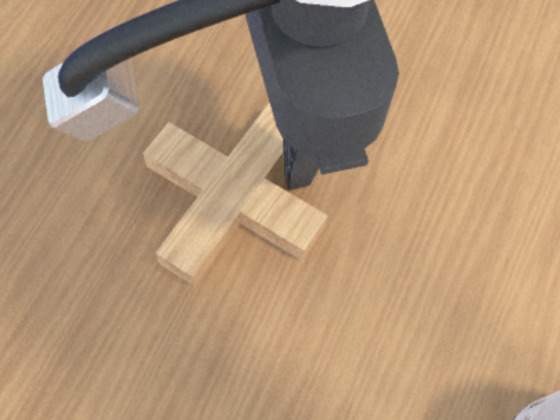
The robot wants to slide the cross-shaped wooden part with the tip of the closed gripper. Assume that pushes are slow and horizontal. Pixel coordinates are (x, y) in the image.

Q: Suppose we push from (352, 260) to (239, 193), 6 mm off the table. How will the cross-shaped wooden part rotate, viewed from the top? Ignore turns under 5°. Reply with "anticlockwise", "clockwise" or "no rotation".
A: no rotation
